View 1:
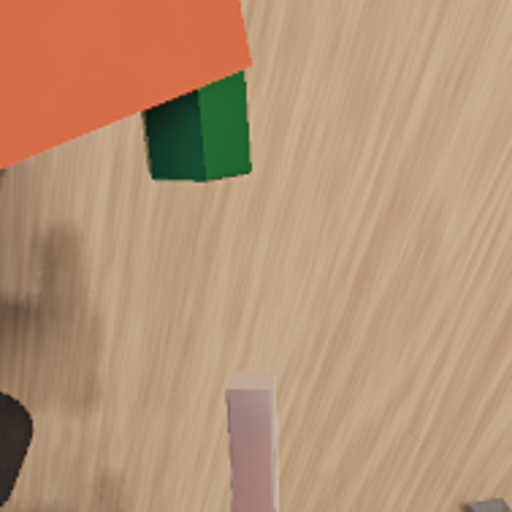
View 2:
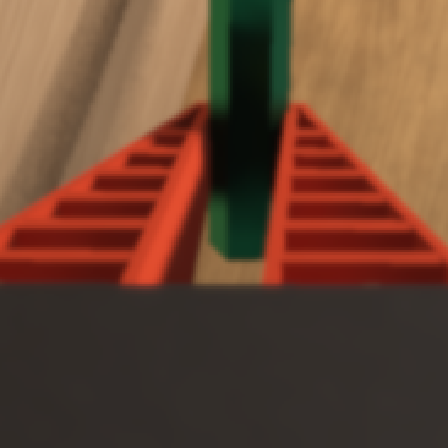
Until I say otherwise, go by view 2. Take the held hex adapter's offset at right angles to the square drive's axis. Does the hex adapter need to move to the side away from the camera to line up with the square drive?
Yes
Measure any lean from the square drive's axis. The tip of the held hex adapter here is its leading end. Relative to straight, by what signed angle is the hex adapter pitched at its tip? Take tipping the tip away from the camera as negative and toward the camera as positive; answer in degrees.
-2°
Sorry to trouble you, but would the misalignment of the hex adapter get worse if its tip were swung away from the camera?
Yes
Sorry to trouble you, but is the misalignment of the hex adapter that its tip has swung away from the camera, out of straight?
Yes
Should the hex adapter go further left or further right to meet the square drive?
left
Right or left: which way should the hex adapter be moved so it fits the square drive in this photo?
left
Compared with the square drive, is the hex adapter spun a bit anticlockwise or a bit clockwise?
clockwise
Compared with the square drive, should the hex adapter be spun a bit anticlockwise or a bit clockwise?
anticlockwise
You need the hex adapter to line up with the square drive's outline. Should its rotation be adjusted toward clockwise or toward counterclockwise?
It should be adjusted toward counterclockwise.
